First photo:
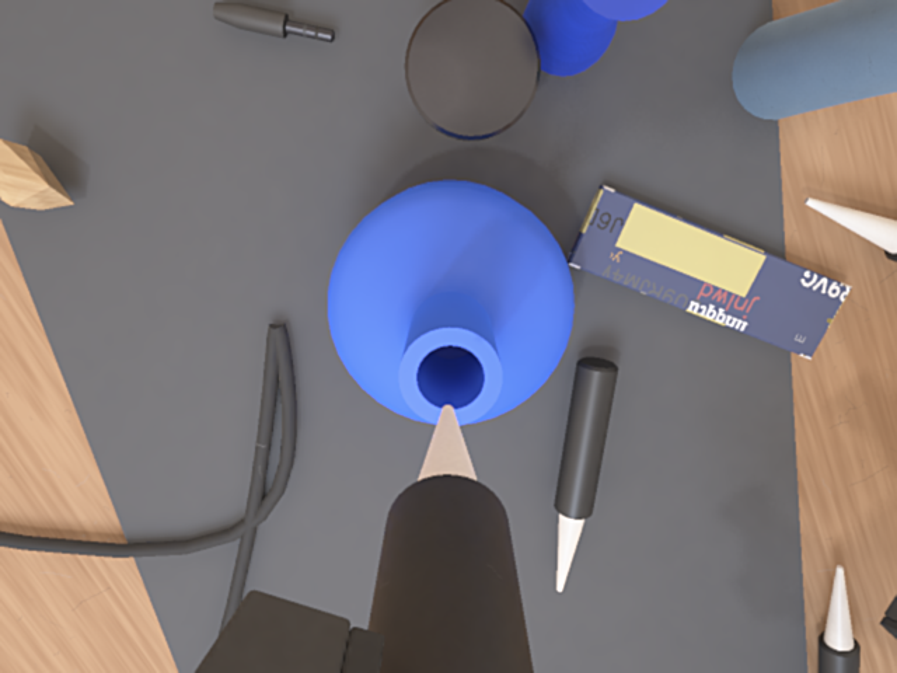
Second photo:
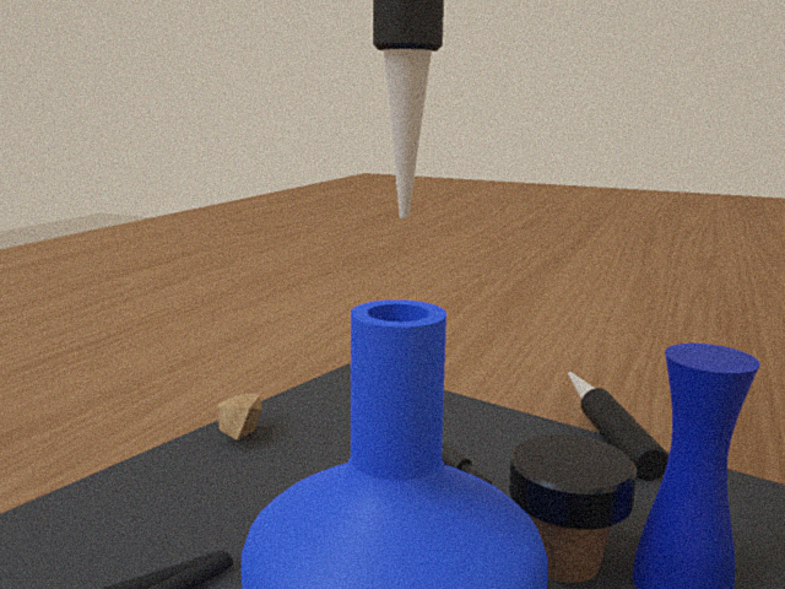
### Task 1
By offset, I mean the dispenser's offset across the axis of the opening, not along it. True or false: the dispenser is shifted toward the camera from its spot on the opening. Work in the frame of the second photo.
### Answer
False

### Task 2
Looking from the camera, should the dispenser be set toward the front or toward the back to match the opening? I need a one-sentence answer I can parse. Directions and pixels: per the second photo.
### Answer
It should be set toward the front.

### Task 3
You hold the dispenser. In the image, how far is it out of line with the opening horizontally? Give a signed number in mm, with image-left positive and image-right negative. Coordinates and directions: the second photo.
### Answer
-0.8 mm

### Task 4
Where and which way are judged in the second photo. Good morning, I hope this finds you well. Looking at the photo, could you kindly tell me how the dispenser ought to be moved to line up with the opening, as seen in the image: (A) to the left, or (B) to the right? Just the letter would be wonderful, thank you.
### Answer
A
